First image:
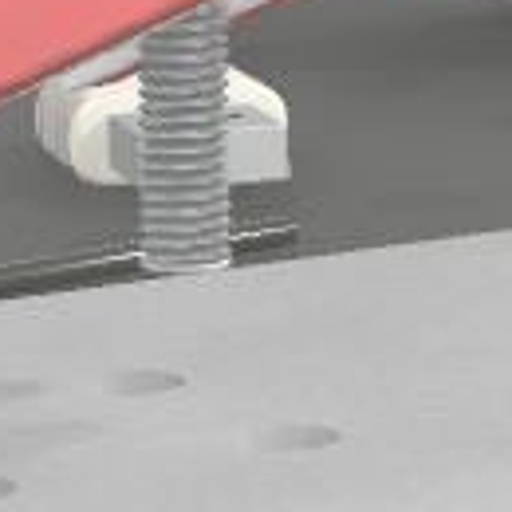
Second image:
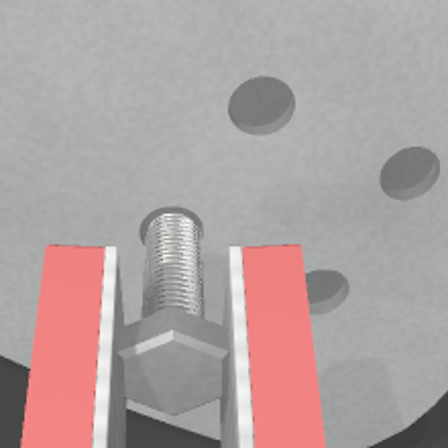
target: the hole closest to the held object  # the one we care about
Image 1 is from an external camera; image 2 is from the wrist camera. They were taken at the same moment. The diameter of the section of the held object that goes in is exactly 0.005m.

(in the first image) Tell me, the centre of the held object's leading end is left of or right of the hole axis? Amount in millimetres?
right, 3.4 mm
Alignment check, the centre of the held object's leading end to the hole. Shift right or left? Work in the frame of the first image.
left
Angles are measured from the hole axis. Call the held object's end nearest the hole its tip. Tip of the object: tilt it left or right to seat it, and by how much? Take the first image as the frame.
Right by 1.7°
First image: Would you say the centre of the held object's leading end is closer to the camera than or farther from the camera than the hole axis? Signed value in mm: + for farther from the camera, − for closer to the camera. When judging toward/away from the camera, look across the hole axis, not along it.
-2.1
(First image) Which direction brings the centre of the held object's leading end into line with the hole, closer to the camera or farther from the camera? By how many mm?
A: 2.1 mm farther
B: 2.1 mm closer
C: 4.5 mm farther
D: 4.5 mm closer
A
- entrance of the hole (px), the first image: [124, 383]
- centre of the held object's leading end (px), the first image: [185, 265]
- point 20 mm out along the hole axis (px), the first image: [108, 6]
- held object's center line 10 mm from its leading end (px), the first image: [183, 75]
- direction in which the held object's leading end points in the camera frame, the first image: [0.01, 1.00, 0.07]
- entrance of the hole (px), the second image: [171, 232]
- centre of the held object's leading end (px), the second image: [173, 233]
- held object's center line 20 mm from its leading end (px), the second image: [173, 367]
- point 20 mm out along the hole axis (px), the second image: [179, 355]
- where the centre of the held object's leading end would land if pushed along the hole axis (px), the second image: [171, 199]
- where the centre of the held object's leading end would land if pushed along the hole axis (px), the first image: [190, 388]
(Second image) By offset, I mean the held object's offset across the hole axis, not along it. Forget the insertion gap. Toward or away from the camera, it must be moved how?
Away from the camera
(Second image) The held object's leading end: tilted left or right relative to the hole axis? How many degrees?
right, 1.9 degrees
